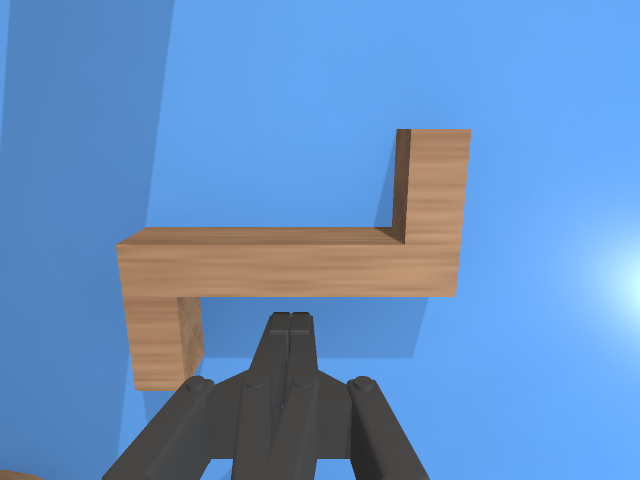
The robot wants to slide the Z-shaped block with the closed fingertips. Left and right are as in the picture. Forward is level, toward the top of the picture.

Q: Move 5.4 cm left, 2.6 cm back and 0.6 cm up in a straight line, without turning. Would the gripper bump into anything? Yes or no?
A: Yes
